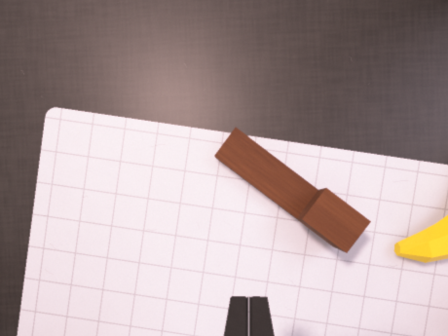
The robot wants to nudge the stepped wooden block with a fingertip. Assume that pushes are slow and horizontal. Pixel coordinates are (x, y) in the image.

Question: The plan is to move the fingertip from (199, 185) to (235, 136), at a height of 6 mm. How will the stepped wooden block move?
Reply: It slides, and turns clockwise by about 20° (seen from above).
